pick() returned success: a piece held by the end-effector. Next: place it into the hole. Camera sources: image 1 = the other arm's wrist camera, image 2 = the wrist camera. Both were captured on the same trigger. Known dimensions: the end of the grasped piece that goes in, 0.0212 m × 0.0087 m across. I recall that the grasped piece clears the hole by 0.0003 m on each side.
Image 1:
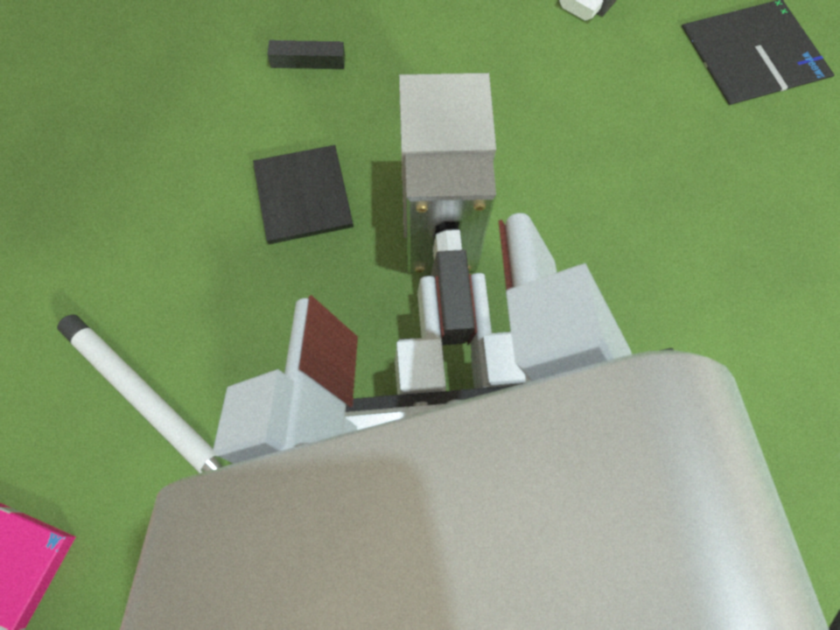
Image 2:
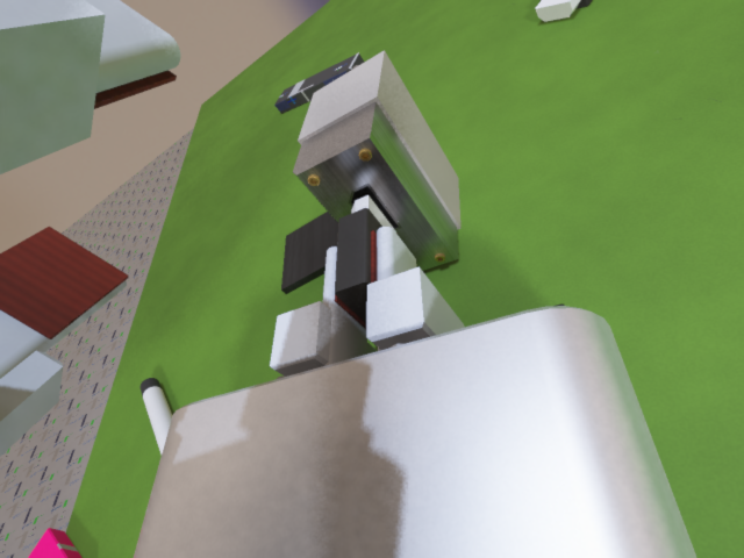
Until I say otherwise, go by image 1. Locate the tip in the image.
(445, 240)
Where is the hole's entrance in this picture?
(446, 234)
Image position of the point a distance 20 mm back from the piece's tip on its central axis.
(450, 287)
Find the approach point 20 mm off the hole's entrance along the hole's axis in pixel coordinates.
(448, 280)
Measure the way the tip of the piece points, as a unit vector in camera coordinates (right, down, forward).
[-0.09, -0.96, 0.26]
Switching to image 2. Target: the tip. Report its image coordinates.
(372, 218)
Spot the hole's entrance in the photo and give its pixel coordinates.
(373, 211)
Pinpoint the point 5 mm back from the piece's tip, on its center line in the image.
(372, 228)
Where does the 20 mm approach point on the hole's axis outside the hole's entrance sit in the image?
(368, 251)
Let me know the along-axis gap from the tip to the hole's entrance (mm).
2.5
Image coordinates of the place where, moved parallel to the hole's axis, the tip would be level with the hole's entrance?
(373, 213)
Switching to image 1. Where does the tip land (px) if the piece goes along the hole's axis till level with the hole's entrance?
(444, 235)
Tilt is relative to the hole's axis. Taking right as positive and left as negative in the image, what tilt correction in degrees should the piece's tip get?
3°
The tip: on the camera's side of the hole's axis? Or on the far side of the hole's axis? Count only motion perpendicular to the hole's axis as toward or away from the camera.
Far side
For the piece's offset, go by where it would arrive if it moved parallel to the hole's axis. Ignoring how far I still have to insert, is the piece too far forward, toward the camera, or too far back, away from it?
It's too far back.
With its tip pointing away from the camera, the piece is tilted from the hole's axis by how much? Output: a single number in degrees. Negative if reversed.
-5
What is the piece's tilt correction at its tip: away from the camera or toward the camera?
The tip needs 5° away from the camera.
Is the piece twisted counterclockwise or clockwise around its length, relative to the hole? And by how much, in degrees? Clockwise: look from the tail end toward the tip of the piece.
3 degrees clockwise
